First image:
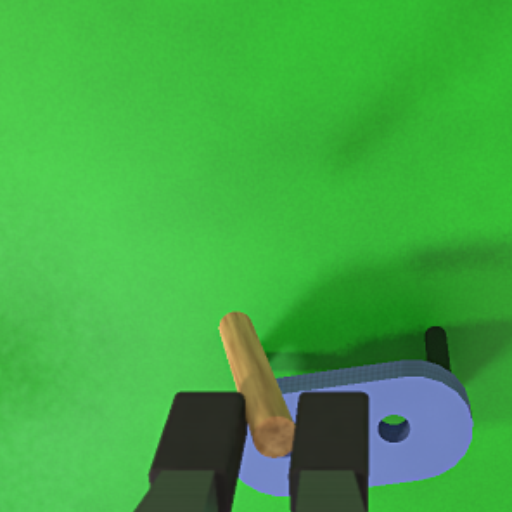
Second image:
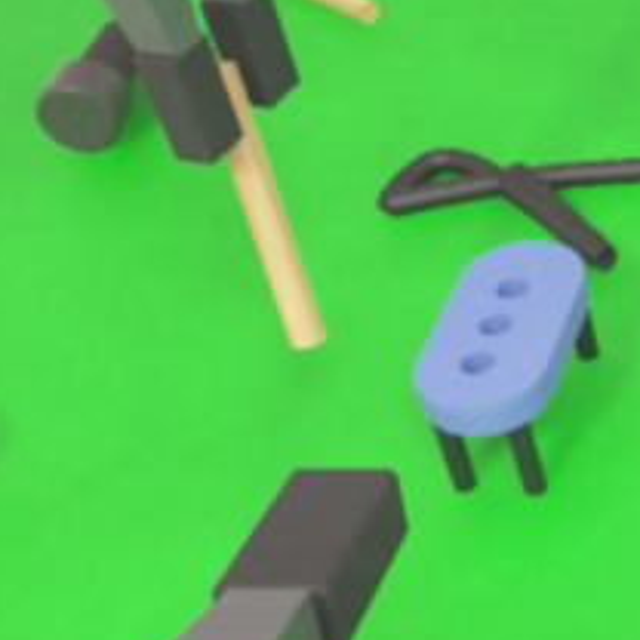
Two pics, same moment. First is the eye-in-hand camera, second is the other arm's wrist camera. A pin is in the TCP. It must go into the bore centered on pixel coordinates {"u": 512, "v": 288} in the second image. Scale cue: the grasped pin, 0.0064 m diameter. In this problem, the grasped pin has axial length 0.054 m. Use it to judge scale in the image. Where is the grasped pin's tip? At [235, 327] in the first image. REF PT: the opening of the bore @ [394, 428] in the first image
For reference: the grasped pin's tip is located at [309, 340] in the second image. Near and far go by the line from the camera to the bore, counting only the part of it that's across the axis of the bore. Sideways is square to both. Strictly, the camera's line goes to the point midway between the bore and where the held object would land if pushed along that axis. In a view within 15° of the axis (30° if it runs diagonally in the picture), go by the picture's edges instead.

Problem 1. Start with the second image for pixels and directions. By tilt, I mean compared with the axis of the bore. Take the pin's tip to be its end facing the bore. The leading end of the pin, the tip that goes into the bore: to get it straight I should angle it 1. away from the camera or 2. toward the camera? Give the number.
1
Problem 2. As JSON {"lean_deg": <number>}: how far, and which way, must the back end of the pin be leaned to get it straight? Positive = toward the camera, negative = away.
{"lean_deg": 16.4}
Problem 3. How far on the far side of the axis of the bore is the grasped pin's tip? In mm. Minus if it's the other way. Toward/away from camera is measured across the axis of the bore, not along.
-6.7
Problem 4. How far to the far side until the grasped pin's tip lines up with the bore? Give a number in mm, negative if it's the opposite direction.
6.7
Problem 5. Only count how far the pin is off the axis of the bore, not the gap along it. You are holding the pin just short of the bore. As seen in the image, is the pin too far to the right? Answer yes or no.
No
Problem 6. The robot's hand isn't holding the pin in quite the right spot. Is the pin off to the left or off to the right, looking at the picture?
It's off to the left.
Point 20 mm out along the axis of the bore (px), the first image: [395, 485]
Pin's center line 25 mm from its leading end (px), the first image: [251, 370]
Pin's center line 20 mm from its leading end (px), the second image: [276, 243]
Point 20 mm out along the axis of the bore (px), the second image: [490, 208]
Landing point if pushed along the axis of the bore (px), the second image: [319, 364]
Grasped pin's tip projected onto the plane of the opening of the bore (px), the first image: [239, 313]
